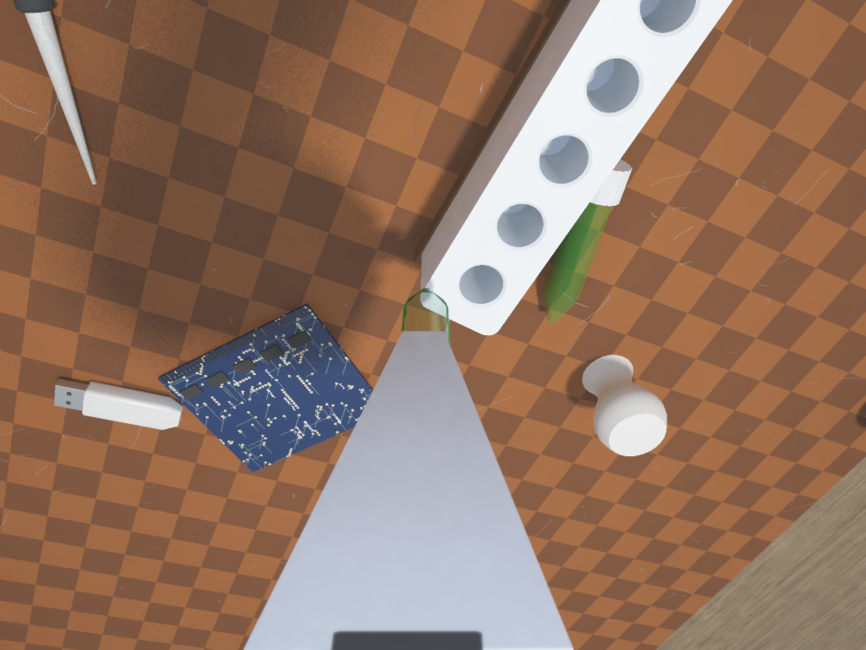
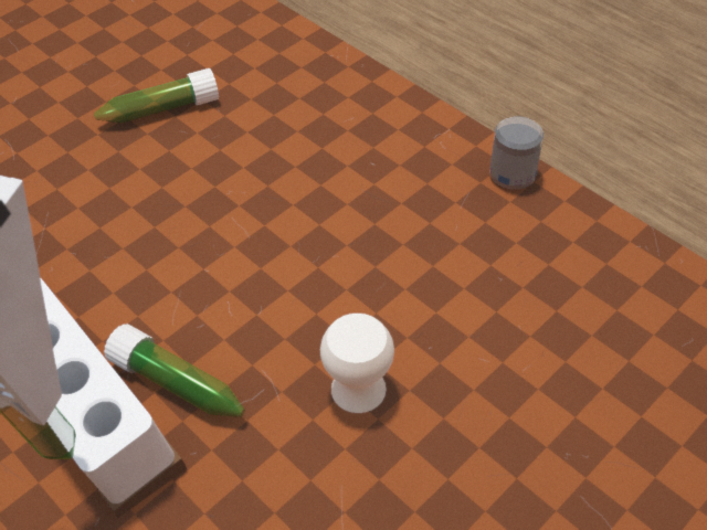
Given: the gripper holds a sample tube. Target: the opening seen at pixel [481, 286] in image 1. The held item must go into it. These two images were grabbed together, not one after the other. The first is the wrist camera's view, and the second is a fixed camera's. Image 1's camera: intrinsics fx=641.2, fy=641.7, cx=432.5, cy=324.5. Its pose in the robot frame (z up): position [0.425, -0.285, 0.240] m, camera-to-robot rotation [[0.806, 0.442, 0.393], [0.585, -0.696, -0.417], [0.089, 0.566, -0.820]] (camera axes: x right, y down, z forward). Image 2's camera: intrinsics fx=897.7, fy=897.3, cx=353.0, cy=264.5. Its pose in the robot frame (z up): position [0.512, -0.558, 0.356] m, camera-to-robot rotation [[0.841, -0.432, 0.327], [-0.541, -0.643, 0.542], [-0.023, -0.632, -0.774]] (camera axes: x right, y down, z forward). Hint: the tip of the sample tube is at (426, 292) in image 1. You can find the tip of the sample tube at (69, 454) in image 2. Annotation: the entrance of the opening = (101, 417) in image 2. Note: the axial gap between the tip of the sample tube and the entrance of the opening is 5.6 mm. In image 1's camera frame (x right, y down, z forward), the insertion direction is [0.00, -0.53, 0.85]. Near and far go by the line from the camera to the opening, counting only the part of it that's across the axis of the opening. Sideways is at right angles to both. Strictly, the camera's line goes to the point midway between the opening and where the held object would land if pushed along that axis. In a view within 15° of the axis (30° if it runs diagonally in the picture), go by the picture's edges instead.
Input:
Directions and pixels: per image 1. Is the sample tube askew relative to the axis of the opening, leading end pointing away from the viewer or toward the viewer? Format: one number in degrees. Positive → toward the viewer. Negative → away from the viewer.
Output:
0

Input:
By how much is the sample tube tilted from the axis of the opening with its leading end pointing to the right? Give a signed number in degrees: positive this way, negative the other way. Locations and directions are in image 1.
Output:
0

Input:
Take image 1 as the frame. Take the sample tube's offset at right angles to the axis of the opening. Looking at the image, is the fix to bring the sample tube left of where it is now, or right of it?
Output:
The fix is to bring it right.

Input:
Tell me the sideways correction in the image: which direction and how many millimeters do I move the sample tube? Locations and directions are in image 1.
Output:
Right, 18.7 mm

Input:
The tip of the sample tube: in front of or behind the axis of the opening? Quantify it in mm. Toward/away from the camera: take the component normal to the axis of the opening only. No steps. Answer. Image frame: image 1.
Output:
2.0 mm in front

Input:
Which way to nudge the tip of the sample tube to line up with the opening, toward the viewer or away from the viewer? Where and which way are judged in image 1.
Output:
Away
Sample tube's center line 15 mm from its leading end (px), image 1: (425, 315)
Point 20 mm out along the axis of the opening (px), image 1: (485, 316)
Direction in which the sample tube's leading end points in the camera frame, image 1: [0.00, -0.53, 0.85]
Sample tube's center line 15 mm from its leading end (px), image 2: (54, 437)
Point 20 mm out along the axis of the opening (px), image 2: (83, 393)
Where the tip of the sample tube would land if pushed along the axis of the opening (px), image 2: (74, 460)
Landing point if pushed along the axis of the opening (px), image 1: (426, 284)

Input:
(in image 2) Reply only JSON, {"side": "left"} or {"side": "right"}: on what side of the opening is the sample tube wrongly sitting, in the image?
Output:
{"side": "left"}
